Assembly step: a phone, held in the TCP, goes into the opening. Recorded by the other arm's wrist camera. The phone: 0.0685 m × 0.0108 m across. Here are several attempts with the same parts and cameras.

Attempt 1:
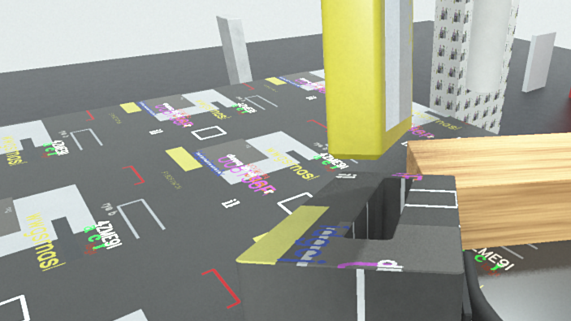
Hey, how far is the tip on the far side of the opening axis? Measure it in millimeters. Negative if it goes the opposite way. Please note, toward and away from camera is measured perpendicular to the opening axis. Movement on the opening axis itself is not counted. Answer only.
-9.3
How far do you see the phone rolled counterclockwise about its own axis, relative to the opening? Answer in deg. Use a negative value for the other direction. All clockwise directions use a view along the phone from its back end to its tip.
-1
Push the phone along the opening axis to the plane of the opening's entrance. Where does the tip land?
(381, 208)
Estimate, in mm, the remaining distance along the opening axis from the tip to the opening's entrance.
19.1 mm

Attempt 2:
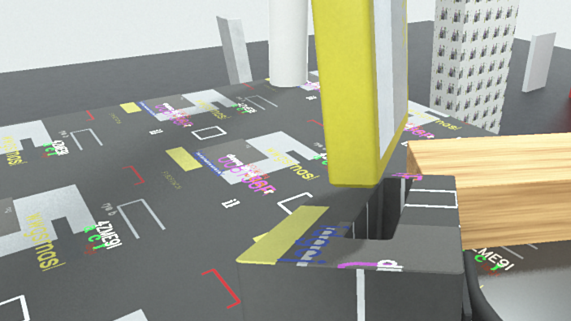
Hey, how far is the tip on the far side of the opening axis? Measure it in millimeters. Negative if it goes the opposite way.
-2.0
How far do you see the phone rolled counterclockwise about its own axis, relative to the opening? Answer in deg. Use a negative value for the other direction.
-1
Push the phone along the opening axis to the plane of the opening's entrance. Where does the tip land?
(378, 201)
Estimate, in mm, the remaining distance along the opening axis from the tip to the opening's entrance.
16.3 mm
